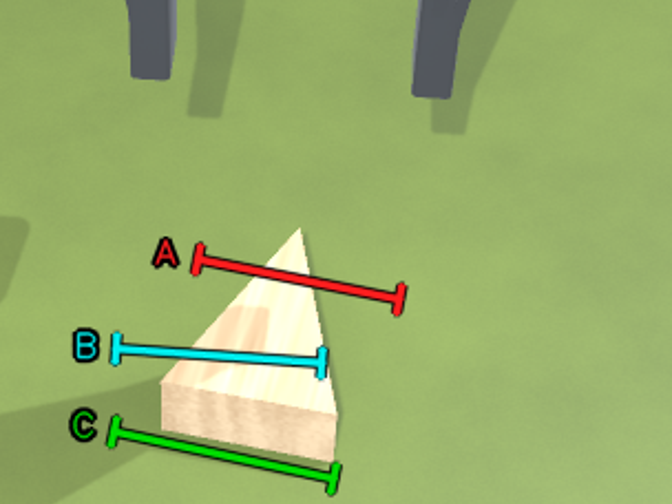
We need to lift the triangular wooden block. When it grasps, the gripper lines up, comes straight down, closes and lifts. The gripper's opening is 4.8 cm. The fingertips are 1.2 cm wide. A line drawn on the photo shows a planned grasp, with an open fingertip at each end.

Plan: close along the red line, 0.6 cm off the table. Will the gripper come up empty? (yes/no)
no
